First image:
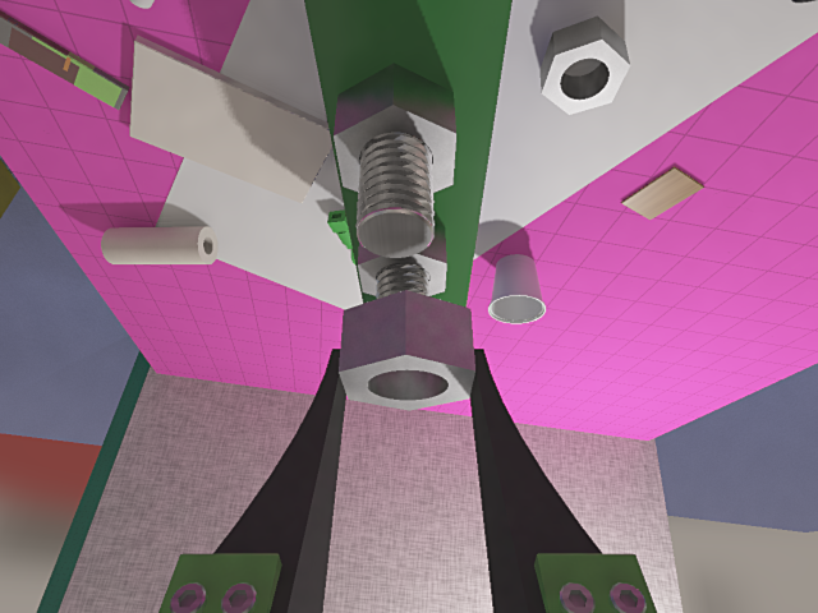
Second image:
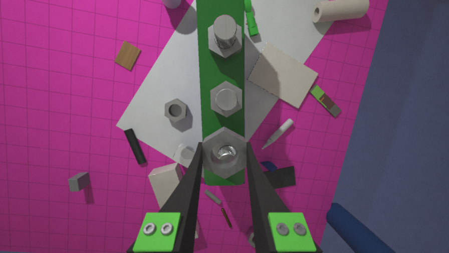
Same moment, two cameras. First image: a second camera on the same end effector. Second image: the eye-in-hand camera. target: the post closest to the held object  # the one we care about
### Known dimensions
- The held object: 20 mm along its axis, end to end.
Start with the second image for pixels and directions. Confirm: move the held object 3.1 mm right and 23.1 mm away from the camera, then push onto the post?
Yes. It's already straight, so go ahead.
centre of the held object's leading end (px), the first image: [407, 326]
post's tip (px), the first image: [395, 236]
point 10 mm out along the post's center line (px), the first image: [394, 263]
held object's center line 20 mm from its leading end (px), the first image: [407, 384]
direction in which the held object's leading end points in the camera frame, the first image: [0.00, -0.86, 0.51]
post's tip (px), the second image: [227, 163]
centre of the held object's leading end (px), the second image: [224, 148]
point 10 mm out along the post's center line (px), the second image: [228, 167]
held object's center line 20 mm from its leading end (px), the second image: [224, 155]
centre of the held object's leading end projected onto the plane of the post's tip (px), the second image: [224, 143]
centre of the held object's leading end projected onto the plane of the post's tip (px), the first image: [407, 278]
